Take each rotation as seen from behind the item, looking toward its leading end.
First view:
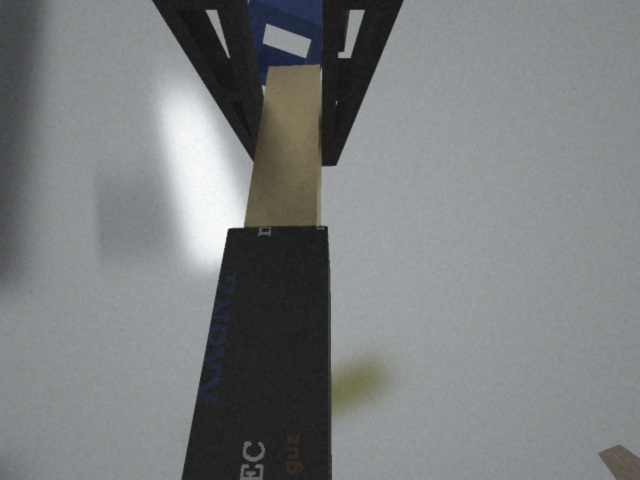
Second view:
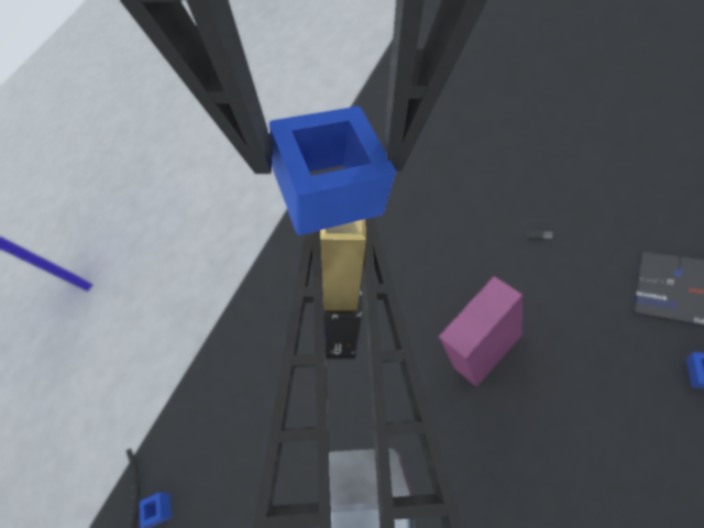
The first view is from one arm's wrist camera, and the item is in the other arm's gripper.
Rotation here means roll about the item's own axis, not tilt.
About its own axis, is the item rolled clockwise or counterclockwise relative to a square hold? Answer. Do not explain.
counterclockwise
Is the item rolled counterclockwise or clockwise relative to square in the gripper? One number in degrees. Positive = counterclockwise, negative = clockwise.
20
